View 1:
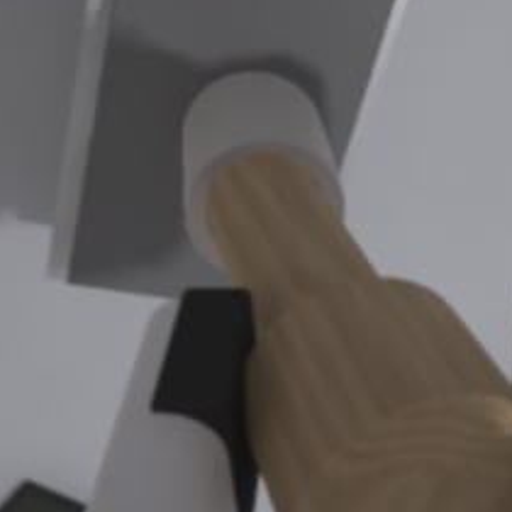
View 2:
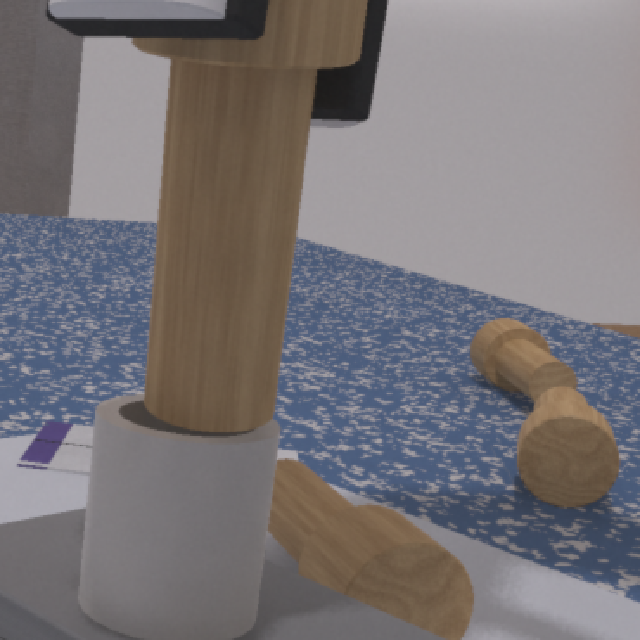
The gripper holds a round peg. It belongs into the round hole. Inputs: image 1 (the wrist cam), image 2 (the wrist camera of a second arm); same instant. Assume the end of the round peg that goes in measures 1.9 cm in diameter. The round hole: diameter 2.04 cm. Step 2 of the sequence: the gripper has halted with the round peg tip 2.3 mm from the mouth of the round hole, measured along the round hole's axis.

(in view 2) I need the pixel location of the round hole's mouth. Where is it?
[187, 417]
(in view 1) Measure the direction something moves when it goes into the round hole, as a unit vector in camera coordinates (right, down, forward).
[-0.19, -0.56, 0.81]
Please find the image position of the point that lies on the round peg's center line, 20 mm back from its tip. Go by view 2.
[222, 273]
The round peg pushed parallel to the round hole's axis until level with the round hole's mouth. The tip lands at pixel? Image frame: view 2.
[207, 420]
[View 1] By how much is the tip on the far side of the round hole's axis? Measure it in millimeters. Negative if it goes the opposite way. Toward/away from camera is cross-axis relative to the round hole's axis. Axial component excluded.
-3
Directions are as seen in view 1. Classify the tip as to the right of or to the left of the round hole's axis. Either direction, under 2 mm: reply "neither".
neither
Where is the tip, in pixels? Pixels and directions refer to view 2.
[208, 405]
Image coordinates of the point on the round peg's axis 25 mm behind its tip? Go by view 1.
[302, 279]
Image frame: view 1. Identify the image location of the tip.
[262, 206]
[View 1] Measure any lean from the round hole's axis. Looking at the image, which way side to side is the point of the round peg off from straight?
Left
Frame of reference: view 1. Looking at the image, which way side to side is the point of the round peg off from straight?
Left
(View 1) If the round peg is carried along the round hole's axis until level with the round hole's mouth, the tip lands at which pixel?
[261, 199]
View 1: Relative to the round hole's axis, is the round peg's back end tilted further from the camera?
No
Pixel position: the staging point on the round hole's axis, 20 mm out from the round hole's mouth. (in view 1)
[277, 279]
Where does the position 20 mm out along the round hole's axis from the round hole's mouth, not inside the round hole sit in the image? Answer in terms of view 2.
[202, 282]
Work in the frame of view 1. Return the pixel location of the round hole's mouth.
[266, 213]
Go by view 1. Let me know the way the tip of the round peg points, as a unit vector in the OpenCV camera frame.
[-0.34, -0.49, 0.80]
